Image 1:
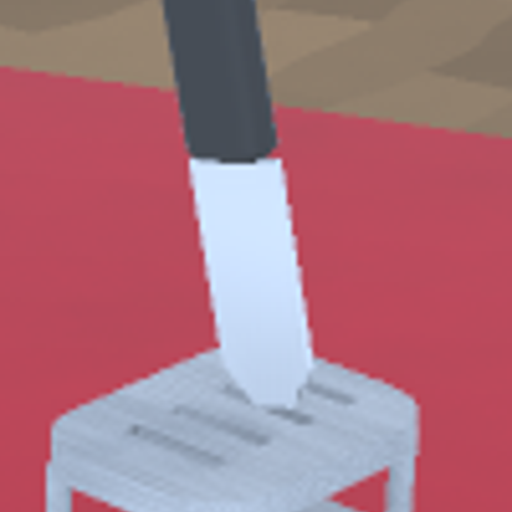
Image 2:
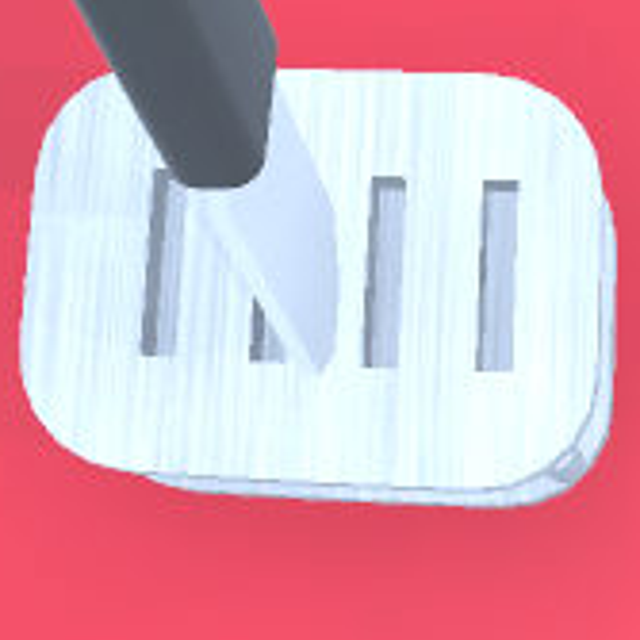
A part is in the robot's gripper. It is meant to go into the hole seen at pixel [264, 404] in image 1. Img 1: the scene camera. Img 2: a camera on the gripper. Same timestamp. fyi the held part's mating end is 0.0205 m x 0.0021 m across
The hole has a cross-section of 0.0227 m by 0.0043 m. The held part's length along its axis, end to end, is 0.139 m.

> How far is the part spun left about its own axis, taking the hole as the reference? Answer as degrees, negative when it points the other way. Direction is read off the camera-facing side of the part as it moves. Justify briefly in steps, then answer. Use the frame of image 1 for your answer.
Across its tip, its midline runs from (257,404) to (292,407)
Matched to the hole, that would run from (257,404) to (292,408)
So it's rolled about 2° right
So: -2

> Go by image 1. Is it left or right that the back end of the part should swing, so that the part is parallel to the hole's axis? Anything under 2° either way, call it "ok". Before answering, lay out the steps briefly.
Tip at (274,406)
50 mm back along its center line: (233,156)
If it were straight, that would be at (291,163)
The difference has a component of 58.2 px left
At about 5.38 px/mm, that's 58.2 / 5.38 = 10.8 mm
Its back end leans asin(10.8 / 50) = 12° that way, so its tip points right
So: right

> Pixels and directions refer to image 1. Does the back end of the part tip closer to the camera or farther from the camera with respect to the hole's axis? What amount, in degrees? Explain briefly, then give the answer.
If it were straight, the part would be seen about 65° from end-on
It's seen about 72° from end-on
Its back end leans 72 - 65 = 7° farther from the camera, so its tip points closer to the camera
So: farther, 7°

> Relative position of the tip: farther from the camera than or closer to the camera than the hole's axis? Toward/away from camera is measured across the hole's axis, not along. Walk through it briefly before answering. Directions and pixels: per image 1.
Image 1: tip at (274,406), hole at (264,404)
Image 2: tip at (332,318), hole at (383,271)
Let g be the gap along the axis, d the offset away from image 1's camera, and s the offset to the right in image 1
s ≈ 1.9 mm
In image 1 it looks -0.1 mm out along the axis: 0.91 g + 0.42 d = -0.1
In image 2 it looks -8.1 mm across the axis (right is positive): 0.99 d - 0.13 s = -8.1
Solving: g = 3.6 mm, d = -7.9 mm
So: closer

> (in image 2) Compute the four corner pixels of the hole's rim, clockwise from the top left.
(371,176), (406,177), (397,368), (361,366)

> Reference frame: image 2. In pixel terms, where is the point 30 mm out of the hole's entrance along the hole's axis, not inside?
(338,220)

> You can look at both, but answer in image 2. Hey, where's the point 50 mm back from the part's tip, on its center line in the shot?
(227,111)

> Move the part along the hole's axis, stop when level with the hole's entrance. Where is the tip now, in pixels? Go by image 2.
(338,323)

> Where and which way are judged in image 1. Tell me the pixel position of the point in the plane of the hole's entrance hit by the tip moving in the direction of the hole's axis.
(273,422)

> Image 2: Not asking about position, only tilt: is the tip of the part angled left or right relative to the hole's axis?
right

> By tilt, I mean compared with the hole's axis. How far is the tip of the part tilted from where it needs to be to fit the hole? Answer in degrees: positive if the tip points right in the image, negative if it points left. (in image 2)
+2°
